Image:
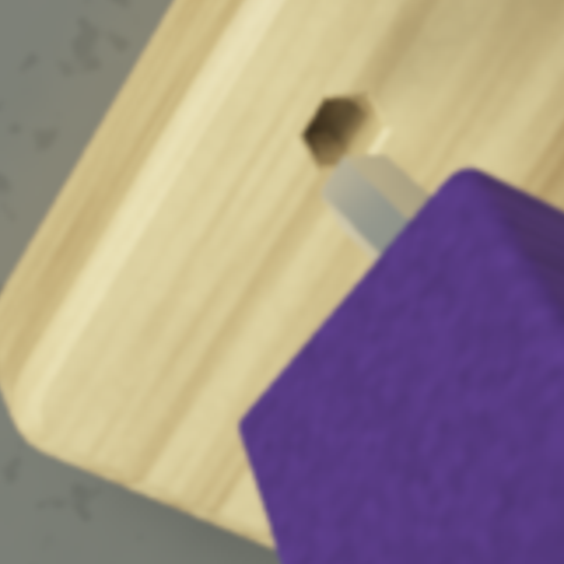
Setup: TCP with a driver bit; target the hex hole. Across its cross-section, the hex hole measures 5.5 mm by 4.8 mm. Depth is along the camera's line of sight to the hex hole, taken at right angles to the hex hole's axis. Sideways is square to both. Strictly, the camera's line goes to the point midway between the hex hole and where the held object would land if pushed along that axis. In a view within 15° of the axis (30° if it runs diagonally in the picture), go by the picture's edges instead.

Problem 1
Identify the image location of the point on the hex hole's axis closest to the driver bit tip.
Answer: [397, 179]
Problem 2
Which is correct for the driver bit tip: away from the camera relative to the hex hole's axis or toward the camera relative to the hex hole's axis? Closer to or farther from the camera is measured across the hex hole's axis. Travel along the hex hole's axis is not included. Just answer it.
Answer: toward
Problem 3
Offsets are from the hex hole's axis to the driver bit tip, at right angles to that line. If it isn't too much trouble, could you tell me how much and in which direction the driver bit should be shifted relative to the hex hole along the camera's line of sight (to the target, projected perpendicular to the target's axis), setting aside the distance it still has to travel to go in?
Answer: 1.4 mm away from the camera
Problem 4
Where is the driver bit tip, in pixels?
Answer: [359, 187]
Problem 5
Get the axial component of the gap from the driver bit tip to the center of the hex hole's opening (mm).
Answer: 8.0 mm
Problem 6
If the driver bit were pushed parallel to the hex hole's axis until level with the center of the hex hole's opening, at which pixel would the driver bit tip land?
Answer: [309, 139]
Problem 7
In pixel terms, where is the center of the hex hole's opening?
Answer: [344, 132]
